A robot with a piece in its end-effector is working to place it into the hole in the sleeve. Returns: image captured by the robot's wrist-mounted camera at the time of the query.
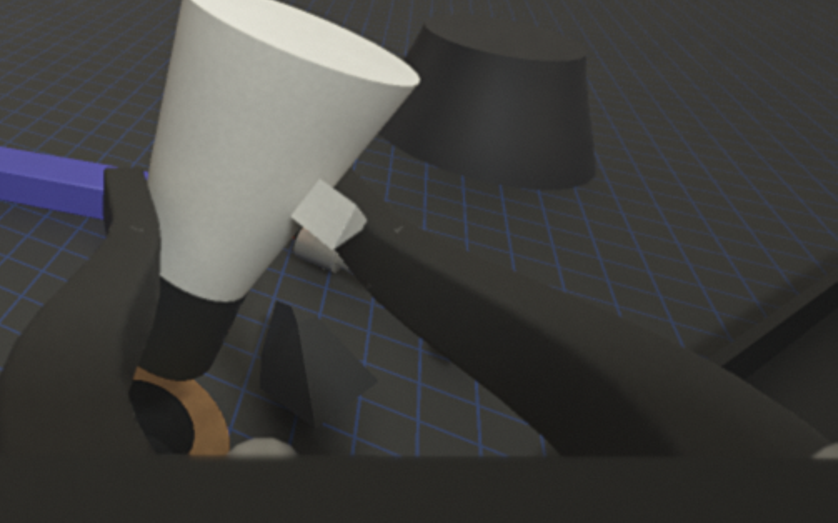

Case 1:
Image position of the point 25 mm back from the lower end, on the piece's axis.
(209, 218)
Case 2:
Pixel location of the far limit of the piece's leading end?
(159, 301)
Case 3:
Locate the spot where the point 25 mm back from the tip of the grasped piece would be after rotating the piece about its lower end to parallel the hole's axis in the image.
(170, 213)
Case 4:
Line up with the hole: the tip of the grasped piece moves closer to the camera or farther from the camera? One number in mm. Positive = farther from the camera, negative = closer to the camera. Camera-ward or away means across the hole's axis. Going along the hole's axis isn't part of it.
4
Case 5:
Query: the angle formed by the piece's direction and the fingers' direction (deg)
85
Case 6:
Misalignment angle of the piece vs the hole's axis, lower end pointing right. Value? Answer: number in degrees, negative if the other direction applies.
-15
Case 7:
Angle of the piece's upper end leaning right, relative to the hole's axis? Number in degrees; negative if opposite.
15
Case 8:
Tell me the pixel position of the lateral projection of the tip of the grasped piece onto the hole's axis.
(151, 318)
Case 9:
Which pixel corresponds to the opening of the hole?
(140, 423)
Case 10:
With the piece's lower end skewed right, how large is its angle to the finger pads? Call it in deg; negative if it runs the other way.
-18
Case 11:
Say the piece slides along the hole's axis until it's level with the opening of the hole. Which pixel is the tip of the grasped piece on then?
(144, 441)
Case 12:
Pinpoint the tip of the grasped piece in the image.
(156, 335)
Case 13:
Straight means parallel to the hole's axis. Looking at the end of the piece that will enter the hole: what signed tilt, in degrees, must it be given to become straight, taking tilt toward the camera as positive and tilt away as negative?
-4°
